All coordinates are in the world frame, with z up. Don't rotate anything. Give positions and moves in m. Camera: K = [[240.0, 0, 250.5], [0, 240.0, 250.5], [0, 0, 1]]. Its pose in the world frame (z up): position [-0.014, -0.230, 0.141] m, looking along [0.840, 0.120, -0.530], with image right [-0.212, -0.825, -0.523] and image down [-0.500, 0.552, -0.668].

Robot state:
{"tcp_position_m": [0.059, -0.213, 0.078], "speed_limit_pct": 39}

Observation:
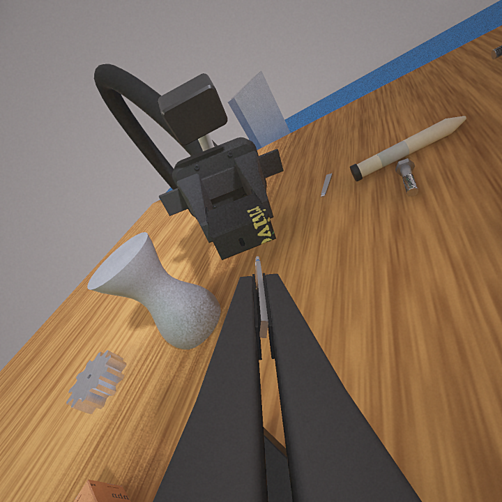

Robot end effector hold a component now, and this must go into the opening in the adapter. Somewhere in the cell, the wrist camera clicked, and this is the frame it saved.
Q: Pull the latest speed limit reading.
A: 39%
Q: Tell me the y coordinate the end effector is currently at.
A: -0.213
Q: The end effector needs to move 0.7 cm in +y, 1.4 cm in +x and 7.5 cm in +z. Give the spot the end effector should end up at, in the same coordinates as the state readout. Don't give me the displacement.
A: [0.073, -0.206, 0.153]
